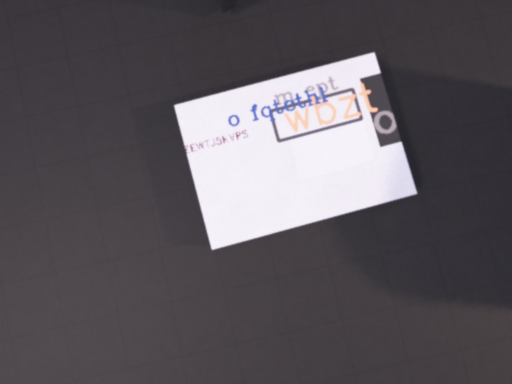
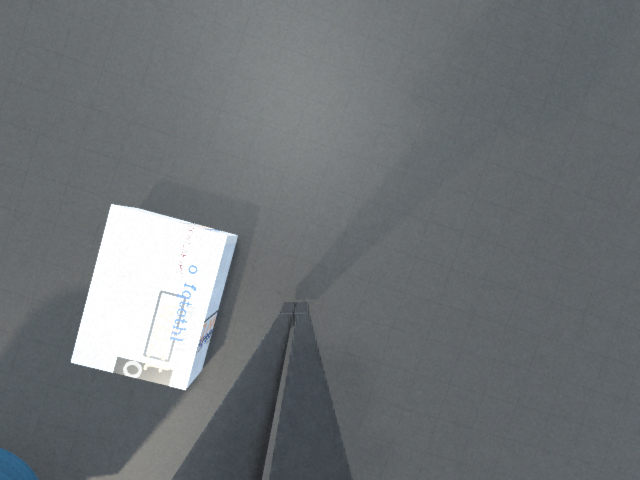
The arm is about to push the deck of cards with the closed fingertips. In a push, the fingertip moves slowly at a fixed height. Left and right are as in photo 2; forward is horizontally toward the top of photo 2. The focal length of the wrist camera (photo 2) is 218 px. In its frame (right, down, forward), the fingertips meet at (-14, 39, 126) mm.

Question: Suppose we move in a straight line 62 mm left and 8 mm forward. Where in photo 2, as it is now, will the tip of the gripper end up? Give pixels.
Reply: (186, 295)

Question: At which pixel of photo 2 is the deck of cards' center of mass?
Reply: (160, 294)

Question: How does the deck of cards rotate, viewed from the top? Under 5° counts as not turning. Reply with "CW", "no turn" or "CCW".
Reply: no turn

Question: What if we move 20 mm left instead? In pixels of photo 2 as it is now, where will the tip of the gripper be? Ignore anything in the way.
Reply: (260, 308)

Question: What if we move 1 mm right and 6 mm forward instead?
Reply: (297, 297)
